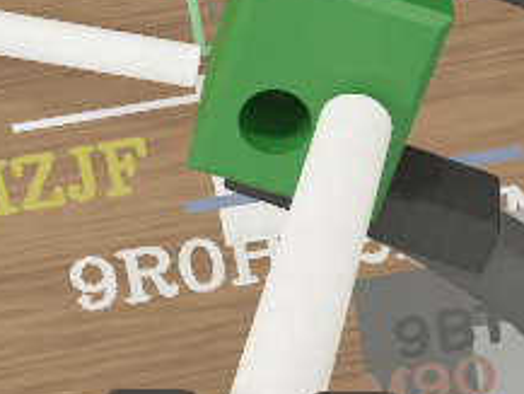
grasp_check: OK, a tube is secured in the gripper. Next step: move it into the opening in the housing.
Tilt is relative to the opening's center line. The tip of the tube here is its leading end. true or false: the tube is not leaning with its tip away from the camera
true
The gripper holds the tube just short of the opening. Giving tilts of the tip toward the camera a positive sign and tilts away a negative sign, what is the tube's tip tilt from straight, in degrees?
+6°
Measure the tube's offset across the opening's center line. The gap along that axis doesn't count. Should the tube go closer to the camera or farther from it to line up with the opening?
Farther
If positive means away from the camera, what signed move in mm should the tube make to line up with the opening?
+0.8 mm
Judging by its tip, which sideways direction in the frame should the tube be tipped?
Left
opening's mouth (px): (274, 122)
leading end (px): (355, 124)
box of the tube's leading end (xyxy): [320, 93, 391, 155]
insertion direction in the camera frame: [0.05, -0.39, 0.92]
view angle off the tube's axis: 34°
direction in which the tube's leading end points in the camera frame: [0.20, -0.47, 0.86]
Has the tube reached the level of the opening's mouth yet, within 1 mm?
yes
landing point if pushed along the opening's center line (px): (355, 121)
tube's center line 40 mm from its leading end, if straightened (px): (354, 325)
